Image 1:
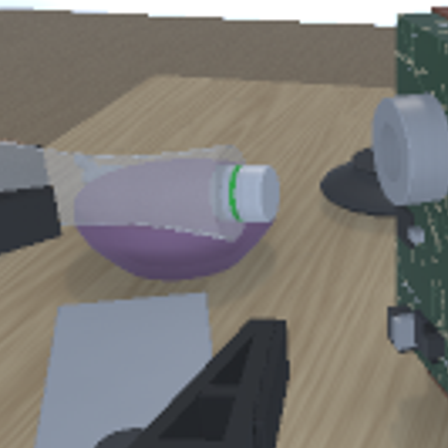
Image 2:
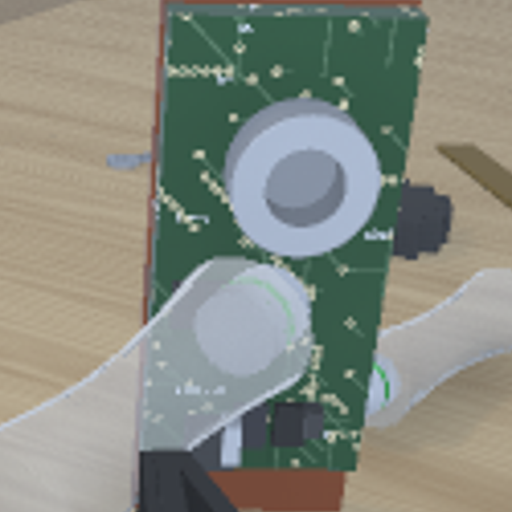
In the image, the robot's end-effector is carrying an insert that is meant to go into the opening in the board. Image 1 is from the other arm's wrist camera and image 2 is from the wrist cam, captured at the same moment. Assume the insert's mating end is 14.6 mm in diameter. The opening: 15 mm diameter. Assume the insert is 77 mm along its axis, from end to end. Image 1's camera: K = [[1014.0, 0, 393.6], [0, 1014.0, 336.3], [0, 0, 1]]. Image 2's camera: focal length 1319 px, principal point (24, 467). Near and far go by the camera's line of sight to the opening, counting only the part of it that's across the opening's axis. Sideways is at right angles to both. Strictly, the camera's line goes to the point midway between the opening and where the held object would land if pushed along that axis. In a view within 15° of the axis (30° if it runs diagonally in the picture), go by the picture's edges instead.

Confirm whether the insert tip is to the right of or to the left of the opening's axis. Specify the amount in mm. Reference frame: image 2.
13 mm left
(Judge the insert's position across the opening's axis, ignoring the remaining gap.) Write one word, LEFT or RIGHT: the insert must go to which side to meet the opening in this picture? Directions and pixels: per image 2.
RIGHT
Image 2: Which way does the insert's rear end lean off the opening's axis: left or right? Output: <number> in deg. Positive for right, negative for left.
-32
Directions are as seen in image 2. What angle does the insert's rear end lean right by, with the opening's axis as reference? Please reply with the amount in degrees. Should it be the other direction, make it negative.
-32
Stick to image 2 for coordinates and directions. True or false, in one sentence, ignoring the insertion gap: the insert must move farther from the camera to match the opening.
False, it must not move farther from the camera.
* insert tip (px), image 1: (270, 193)
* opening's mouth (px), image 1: (390, 152)
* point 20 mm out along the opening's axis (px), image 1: (315, 163)
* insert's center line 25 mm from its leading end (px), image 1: (180, 191)
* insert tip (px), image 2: (272, 303)
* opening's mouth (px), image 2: (305, 188)
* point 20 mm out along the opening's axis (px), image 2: (324, 227)
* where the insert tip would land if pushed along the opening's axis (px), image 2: (249, 240)
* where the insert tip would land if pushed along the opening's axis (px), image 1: (377, 178)
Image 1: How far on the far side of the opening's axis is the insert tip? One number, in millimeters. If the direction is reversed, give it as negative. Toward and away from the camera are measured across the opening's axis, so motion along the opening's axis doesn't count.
+12
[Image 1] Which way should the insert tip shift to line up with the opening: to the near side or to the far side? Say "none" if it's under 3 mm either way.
near side
